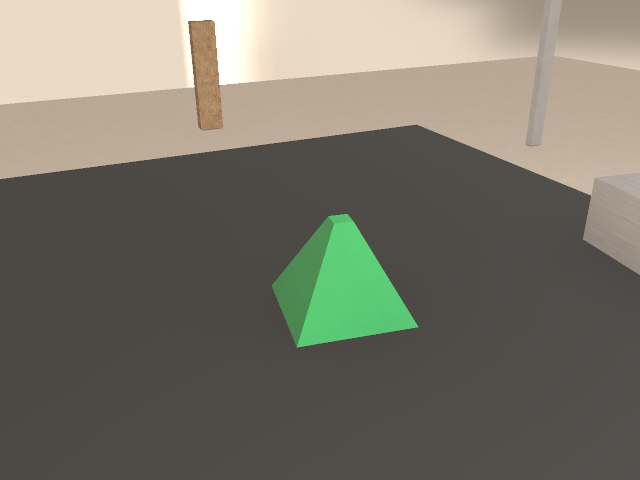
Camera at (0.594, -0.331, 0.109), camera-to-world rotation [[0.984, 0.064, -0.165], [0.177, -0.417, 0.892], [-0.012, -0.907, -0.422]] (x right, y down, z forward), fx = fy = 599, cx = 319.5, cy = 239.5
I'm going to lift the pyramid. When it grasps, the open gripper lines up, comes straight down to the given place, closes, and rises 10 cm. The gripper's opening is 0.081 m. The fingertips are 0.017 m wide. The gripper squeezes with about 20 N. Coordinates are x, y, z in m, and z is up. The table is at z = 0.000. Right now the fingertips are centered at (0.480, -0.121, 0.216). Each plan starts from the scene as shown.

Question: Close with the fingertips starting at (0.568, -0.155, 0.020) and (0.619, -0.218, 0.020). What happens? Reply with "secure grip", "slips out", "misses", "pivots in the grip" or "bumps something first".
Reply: bumps something first

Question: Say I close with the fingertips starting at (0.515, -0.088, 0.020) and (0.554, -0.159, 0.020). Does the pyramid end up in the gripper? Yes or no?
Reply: No
